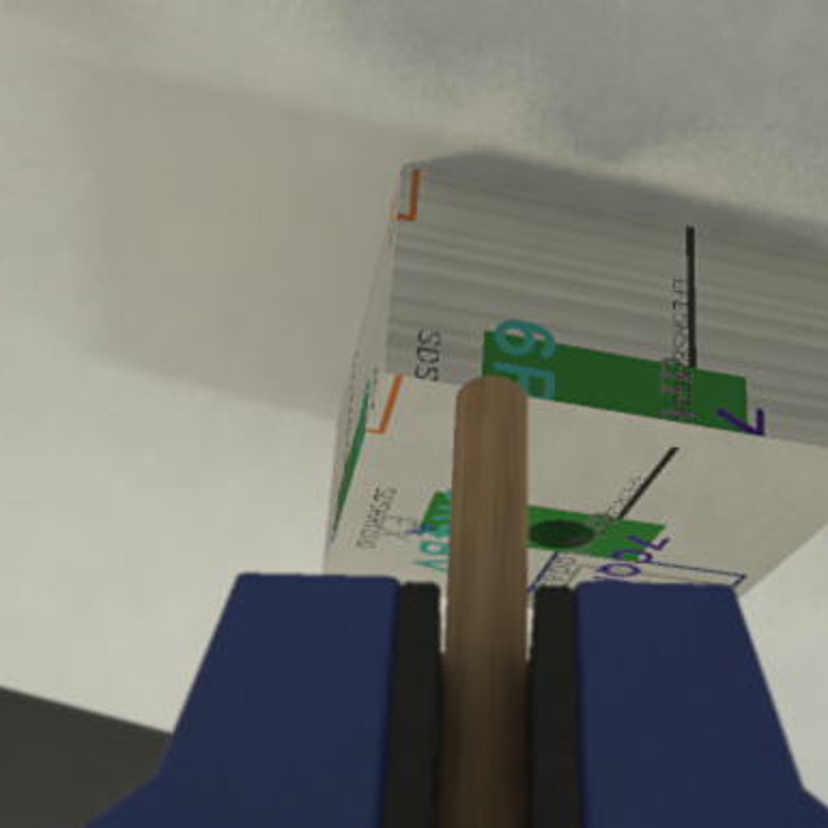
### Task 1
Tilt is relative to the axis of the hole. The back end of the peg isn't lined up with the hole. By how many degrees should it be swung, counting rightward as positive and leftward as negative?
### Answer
-1.6°
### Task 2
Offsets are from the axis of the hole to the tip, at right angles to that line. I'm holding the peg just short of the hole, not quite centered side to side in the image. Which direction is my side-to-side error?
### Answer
Leftward.
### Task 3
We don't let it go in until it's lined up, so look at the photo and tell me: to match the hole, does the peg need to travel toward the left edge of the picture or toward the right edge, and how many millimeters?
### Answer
Toward the right edge, 5.0 mm
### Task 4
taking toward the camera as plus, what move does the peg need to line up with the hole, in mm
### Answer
-23.5 mm
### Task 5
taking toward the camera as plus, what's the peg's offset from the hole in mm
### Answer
+23.5 mm
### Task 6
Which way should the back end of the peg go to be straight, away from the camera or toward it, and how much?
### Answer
Away from the camera, 14.7 degrees.
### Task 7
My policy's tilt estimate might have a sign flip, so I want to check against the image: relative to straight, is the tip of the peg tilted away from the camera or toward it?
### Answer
The tip is tilted away from the camera.
